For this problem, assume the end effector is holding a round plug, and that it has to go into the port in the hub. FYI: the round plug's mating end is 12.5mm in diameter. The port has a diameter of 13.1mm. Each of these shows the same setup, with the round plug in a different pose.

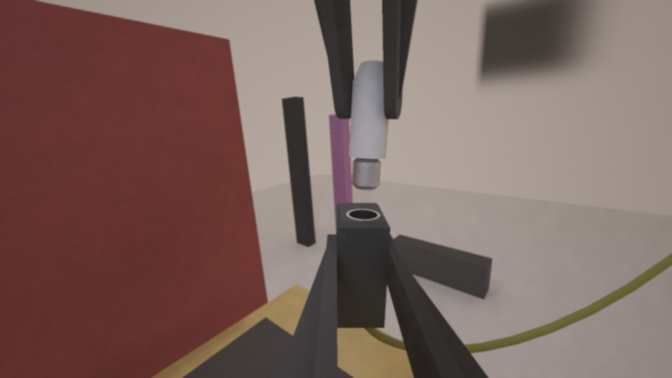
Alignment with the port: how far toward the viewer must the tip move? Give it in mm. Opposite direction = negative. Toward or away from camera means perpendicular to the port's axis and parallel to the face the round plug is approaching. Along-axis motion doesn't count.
+2
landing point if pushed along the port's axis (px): (364, 212)

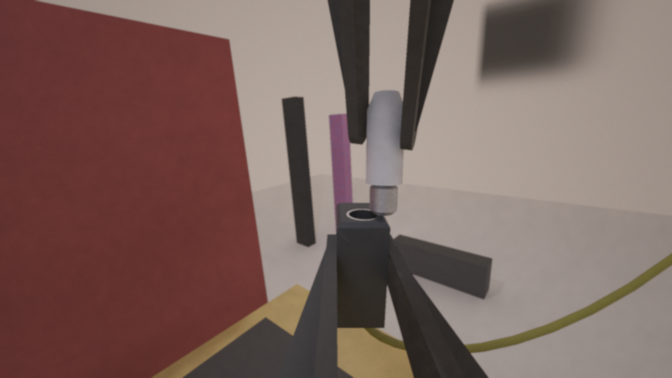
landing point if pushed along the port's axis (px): (382, 214)

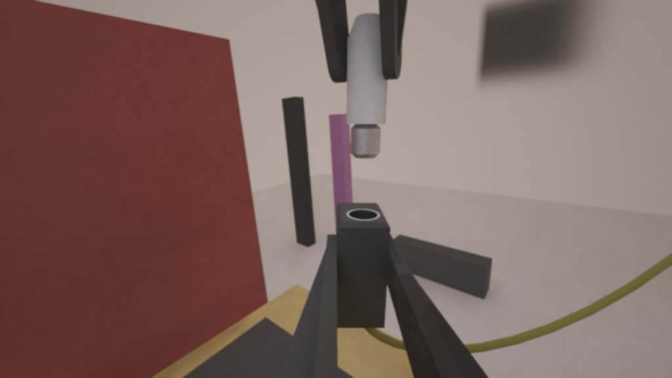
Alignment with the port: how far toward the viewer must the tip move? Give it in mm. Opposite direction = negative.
0
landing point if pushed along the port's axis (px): (363, 214)

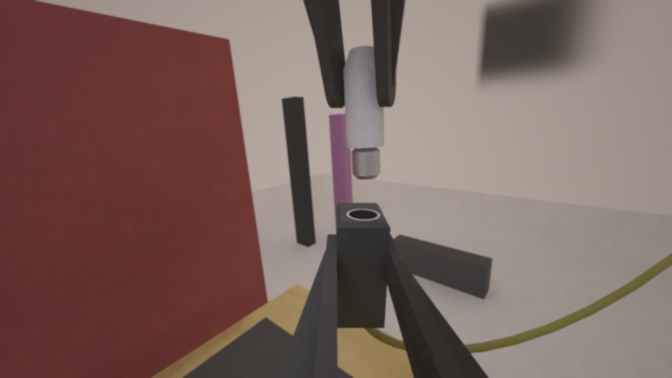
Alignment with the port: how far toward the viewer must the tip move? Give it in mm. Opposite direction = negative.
+3
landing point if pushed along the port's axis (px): (365, 212)
